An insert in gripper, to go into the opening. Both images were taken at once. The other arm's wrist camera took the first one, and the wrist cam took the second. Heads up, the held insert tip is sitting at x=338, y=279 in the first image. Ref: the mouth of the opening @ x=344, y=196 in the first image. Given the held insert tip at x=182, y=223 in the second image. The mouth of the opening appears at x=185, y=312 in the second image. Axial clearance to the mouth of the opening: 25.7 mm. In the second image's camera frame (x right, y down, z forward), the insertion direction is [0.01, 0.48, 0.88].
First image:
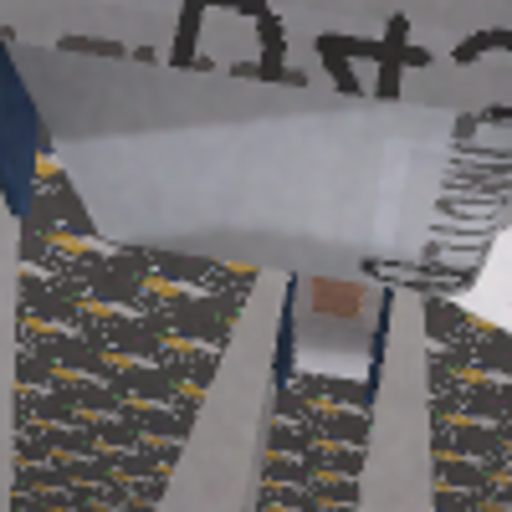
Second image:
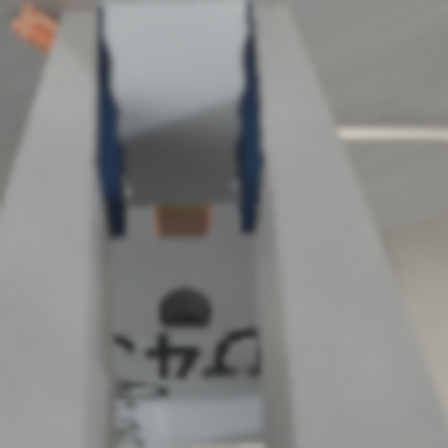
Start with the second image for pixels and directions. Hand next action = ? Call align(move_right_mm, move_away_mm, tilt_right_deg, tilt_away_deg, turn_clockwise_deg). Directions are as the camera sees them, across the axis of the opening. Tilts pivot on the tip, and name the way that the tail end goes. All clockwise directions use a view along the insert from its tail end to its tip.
align(0.0, 0.1, 0, 0, 0)
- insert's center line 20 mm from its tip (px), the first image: x=335, y=324
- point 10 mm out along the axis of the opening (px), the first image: x=342, y=232
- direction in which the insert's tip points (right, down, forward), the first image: [-0.02, -0.39, -0.92]
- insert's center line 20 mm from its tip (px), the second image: x=178, y=119
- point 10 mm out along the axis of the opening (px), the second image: x=184, y=281
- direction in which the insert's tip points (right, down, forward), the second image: [0.01, 0.48, 0.88]
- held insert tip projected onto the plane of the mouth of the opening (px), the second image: x=185, y=312
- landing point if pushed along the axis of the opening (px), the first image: x=343, y=197
